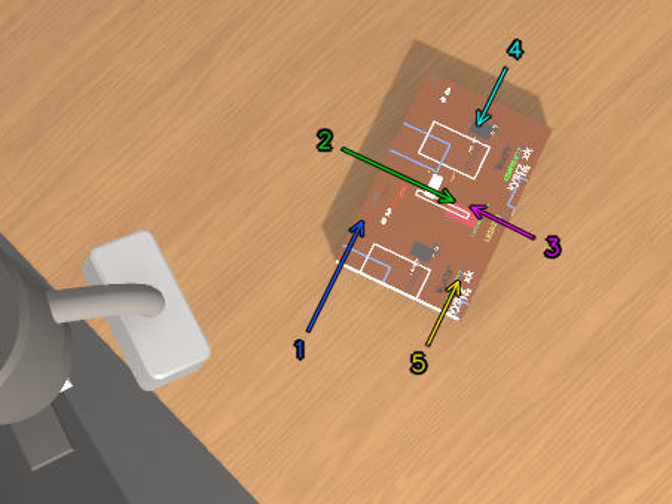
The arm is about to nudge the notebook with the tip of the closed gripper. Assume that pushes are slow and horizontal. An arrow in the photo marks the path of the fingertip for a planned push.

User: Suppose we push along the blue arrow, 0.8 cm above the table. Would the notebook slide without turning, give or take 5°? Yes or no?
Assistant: No
